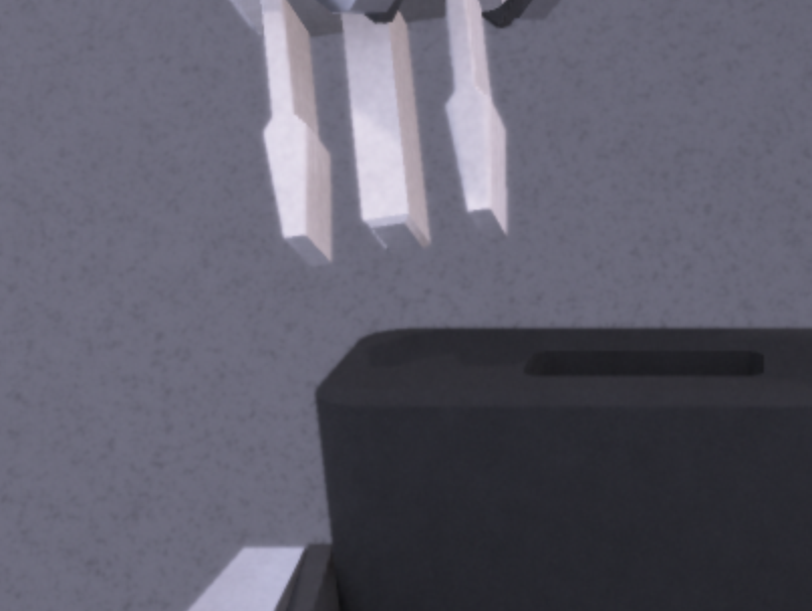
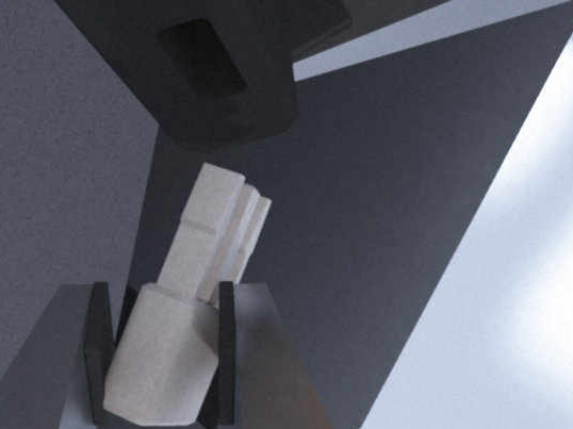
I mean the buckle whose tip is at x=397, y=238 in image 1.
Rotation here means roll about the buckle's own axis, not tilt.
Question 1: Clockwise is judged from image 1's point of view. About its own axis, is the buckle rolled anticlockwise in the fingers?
no
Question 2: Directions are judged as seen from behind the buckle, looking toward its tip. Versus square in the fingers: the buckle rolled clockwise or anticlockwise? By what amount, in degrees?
anticlockwise, 21.8°
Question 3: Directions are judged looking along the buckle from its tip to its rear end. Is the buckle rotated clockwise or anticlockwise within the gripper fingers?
clockwise
